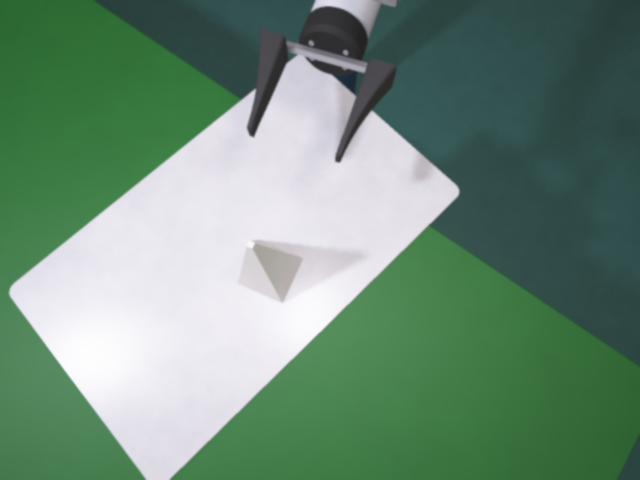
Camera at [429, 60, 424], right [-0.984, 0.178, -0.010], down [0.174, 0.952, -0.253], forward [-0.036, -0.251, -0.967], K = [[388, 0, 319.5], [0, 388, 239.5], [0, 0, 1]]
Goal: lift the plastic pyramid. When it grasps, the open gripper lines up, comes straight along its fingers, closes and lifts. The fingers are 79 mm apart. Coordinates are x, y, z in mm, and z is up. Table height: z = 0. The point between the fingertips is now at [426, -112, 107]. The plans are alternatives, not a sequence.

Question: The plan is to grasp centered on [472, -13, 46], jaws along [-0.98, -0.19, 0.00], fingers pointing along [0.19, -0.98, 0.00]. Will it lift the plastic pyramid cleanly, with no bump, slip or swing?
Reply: No.

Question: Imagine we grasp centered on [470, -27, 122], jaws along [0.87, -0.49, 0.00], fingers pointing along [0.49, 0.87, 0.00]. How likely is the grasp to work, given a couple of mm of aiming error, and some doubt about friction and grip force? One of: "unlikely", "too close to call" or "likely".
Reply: too close to call

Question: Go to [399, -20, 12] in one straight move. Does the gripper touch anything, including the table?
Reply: Yes.

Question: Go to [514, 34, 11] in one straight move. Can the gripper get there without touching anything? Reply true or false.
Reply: false

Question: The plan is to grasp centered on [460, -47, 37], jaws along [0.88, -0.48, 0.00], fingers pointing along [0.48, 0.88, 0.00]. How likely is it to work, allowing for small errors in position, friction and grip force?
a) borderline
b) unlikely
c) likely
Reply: b

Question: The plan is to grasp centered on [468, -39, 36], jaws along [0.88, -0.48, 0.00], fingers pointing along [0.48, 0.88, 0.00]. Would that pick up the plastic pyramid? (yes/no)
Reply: yes

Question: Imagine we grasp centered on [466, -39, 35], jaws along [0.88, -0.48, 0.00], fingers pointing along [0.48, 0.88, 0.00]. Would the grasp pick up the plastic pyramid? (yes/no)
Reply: yes

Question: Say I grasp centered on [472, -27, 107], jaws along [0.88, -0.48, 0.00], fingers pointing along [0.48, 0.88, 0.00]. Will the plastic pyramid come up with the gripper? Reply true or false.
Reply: true

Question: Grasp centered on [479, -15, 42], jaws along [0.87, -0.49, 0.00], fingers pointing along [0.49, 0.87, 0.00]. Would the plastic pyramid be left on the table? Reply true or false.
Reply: false

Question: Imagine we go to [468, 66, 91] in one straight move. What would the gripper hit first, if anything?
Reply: The plastic pyramid

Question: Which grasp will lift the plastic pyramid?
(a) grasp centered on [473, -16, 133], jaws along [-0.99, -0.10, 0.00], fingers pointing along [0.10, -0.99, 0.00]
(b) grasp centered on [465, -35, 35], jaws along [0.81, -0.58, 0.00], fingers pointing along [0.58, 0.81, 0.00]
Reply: (b)
